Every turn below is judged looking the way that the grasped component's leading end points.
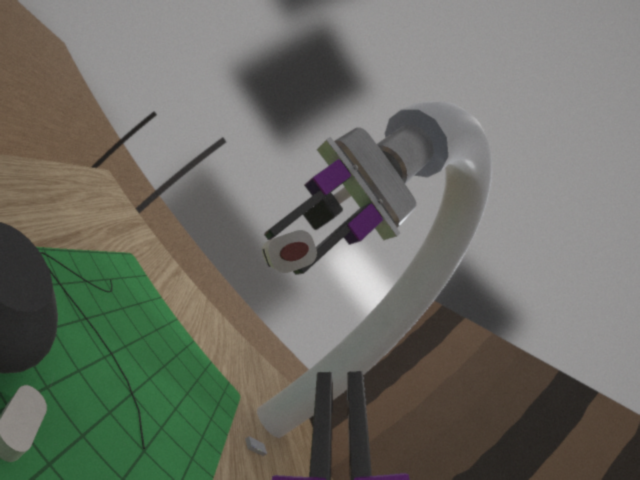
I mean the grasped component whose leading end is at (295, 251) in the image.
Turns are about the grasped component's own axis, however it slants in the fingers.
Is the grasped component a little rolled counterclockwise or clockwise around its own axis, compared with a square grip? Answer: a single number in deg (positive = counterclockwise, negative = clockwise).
19

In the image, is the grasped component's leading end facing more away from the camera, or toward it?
toward
